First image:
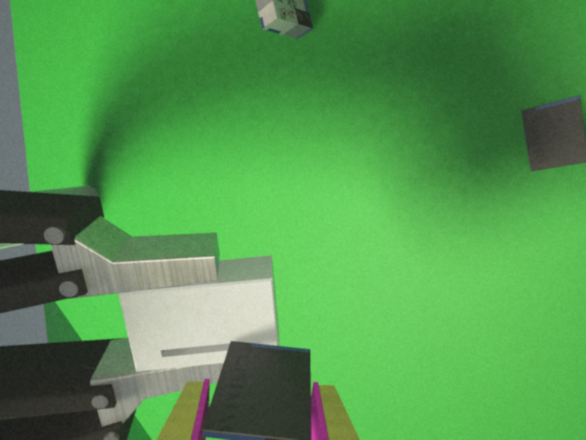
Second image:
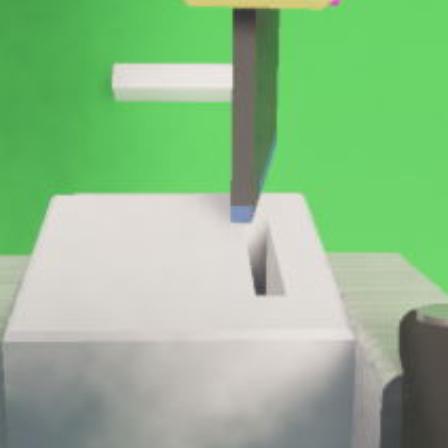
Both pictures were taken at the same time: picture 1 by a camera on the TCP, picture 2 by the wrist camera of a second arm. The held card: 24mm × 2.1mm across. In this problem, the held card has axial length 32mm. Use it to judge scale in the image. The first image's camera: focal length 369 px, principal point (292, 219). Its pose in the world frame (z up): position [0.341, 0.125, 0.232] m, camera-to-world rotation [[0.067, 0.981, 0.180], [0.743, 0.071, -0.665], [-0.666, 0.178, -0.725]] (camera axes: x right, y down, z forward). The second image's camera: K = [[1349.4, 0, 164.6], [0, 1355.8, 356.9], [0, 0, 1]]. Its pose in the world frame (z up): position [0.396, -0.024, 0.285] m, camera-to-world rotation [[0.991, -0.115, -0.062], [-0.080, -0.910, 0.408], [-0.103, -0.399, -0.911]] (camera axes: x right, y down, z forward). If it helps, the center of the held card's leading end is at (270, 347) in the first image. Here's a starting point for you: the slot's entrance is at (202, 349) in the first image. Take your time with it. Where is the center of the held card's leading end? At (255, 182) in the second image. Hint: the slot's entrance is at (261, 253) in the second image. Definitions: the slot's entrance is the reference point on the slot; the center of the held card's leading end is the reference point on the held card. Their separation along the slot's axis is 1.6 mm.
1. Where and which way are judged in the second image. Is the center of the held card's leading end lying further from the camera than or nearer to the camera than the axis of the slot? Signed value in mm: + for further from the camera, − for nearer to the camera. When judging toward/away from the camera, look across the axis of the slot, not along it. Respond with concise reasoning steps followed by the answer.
The second image: leading end at (255, 182), slot at (261, 253)
The first image: leading end at (270, 347), slot at (202, 349)
Let g be the gap along the axis, d the offset away from the second image's camera, and s the offset to the right in the second image
s ≈ -0.8 mm
In the second image it looks 7.4 mm out along the axis: 0.96 g + 0.28 d = 7.4
In the first image it looks 19.4 mm across the axis (right is positive): 0.96 d + 0.29 s = 19.4
Solving: g = 1.7 mm, d = 20.4 mm
Answer: 20.4
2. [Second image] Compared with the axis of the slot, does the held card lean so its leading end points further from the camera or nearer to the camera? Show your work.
If it were straight, the held card would be seen about 77° from end-on
It's seen about 71° from end-on
Its rear end leans 77 - 71 = 6° nearer to the camera, so its leading end points further from the camera
Answer: further
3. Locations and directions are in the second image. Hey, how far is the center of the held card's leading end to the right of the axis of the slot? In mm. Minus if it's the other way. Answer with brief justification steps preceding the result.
Leading end at (255, 182), slot at (261, 253)
Gap along the axis ≈ 1.6 mm
Pushed straight in, it lands at (254, 197)
Its miss has a component of 7.9 px to the left
Scale that way ≈ 10.26 px/mm
Offset = 7.9 / 10.26 = 0.8 mm
Answer: -0.8
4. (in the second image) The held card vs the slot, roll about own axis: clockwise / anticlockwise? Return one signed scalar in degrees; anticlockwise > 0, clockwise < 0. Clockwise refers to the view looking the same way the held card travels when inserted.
-9
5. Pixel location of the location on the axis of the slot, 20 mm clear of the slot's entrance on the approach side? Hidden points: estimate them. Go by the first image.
(188, 399)
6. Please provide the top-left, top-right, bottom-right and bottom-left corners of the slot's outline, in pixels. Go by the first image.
(160, 350), (242, 341), (243, 349), (161, 357)
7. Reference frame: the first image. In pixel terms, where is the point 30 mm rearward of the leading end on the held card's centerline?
(257, 431)
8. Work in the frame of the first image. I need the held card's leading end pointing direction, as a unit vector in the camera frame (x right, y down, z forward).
[0.04, -0.30, 0.95]
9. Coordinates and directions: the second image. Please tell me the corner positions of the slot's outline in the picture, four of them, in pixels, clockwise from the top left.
(241, 218), (267, 218), (286, 296), (255, 296)
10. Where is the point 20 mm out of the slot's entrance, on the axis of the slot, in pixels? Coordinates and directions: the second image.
(265, 27)
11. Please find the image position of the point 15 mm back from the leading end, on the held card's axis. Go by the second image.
(257, 38)
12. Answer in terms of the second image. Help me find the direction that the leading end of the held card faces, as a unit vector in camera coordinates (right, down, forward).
[0.01, 0.89, 0.45]
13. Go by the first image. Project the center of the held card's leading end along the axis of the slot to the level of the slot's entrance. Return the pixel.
(270, 344)
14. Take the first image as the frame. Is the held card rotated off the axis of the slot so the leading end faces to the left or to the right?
right
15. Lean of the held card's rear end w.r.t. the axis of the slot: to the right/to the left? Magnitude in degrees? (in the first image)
left, 6°
